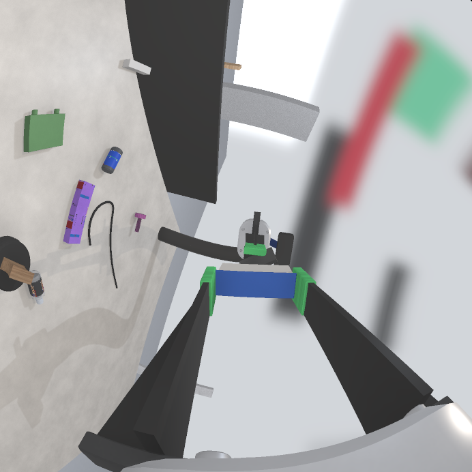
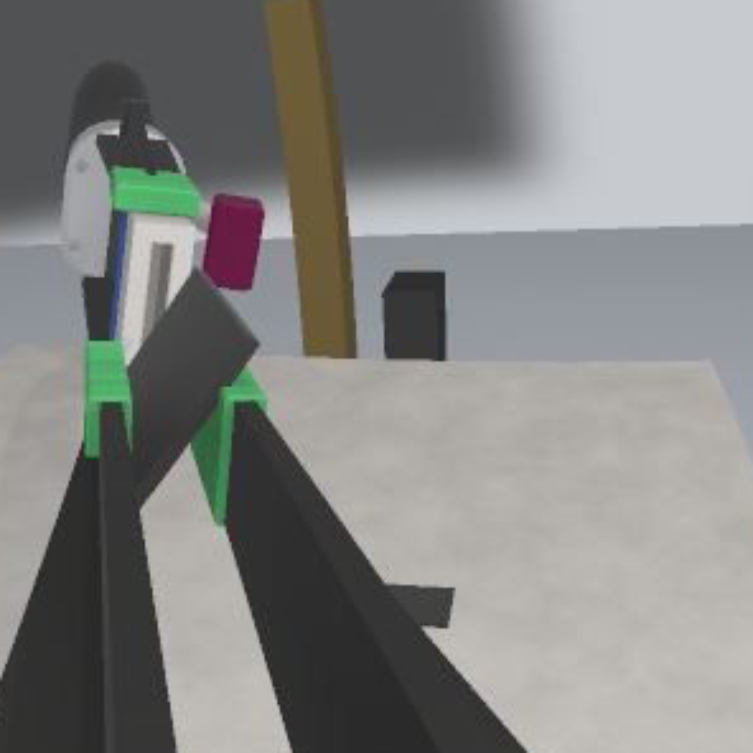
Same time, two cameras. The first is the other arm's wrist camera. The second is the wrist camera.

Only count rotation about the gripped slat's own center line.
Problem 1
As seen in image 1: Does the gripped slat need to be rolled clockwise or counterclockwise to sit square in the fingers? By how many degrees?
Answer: 32 deg clockwise
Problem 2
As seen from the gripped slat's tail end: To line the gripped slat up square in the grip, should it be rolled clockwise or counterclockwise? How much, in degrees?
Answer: 32 deg counterclockwise
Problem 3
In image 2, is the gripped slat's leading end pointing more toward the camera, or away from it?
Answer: away
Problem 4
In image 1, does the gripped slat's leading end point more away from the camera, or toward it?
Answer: toward
